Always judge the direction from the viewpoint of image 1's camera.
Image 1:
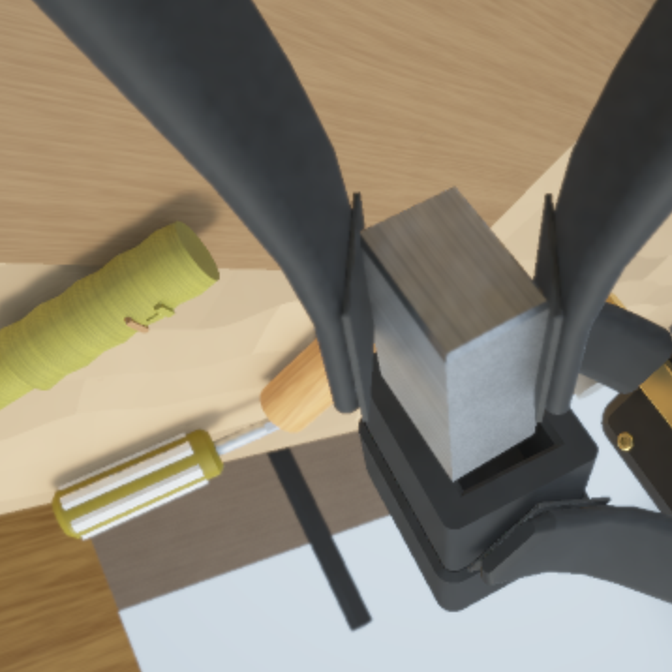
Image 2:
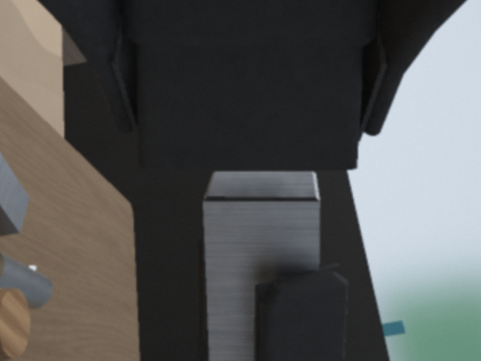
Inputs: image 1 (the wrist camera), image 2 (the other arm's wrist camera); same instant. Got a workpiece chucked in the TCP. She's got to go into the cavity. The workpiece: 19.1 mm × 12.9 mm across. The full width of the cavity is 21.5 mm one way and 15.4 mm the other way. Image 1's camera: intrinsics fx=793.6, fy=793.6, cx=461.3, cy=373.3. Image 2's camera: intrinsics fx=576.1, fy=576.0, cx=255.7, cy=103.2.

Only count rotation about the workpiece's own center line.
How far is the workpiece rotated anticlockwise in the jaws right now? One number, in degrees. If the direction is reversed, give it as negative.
32.0
